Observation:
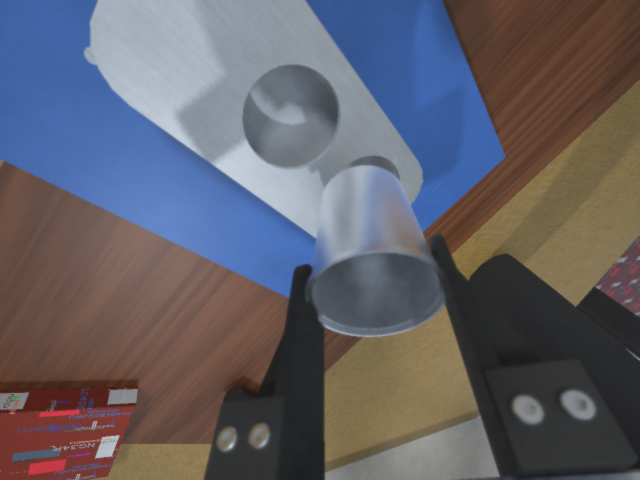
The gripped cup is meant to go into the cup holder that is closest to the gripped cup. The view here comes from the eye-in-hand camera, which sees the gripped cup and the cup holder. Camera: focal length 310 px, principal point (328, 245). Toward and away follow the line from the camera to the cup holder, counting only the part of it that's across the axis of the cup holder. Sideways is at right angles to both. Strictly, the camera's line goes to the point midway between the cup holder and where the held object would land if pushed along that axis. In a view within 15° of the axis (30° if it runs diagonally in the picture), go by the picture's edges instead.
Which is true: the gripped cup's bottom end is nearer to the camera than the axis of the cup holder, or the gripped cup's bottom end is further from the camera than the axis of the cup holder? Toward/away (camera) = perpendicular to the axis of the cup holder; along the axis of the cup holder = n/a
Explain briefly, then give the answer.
Leading end at (362, 202), cup holder at (365, 194)
Gap along the axis ≈ 18.9 mm
Pushed straight in, it lands at (346, 184)
Its miss has a component of 20.1 px nearer to the camera
Scale that way ≈ 1.56 px/mm
Offset = 20.1 / 1.56 = 12.9 mm
Answer: nearer
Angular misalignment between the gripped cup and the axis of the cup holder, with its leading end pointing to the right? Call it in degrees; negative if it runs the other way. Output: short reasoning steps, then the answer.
Leading end at (362, 202)
50 mm back along its center line: (374, 290)
If it were straight, that would be at (426, 272)
The difference has a component of 49.8 px to the left
At about 2.98 px/mm, that's 49.8 / 2.98 = 16.7 mm
Its tail end leans asin(16.7 / 50) = 20° that way, so its leading end points to the right
Answer: 20
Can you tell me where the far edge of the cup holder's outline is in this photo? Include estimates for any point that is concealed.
(384, 215)
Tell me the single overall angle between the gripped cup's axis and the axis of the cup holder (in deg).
21°
